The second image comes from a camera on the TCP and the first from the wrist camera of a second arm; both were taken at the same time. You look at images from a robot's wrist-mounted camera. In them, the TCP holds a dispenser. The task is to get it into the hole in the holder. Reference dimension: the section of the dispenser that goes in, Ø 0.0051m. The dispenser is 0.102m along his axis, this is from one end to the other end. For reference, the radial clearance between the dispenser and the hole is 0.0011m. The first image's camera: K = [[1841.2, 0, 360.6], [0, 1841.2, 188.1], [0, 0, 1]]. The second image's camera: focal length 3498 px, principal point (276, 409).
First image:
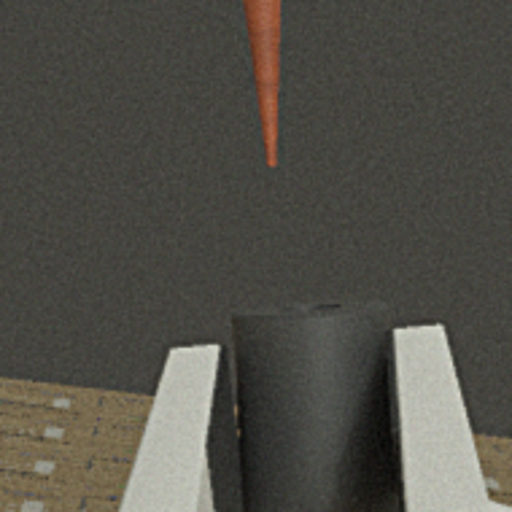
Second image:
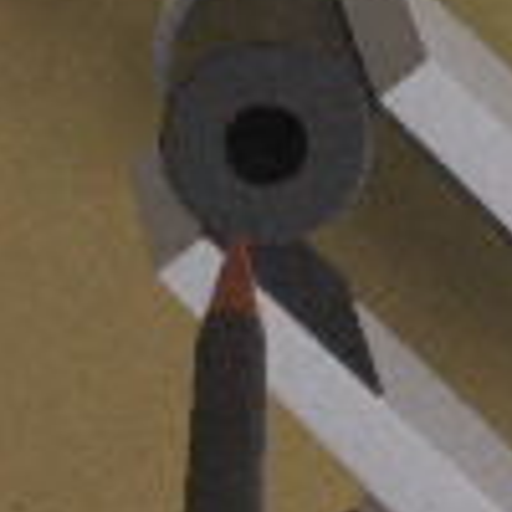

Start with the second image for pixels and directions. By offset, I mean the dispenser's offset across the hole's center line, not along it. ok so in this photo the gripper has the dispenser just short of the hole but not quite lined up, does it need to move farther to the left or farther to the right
farther to the right

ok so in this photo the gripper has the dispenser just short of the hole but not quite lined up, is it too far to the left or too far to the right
too far to the left

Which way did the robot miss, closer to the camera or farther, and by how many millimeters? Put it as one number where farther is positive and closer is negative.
+2.6 mm

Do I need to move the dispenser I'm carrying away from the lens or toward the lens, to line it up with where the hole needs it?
I need to move it toward the lens.

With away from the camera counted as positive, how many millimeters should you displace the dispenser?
-2.6 mm
